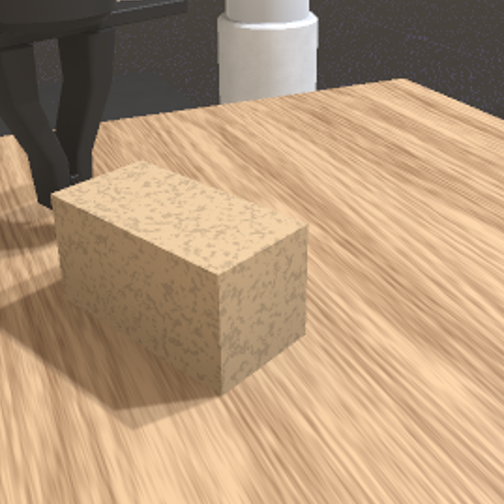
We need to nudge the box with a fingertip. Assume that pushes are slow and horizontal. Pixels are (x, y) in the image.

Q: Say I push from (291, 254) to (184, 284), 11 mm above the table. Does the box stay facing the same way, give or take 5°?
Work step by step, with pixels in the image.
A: In the image, it goes mostly left.
The center of mass is at (177, 263). Projected to the push's height, it's at (178, 287).
The push's line passes through the center of mass.
Pushing left, through the center of mass, slides it with almost no turn.
Answer: Yes.
